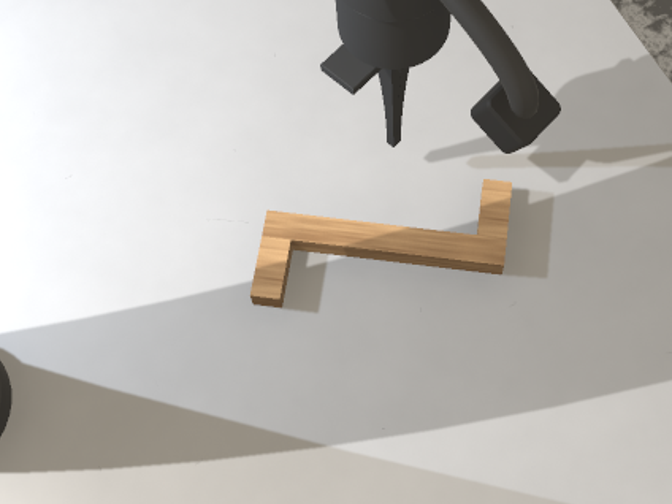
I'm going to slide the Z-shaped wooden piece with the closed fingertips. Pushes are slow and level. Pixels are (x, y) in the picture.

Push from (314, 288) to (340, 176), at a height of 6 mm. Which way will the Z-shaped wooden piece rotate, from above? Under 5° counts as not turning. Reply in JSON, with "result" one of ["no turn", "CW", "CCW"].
{"result": "CW"}
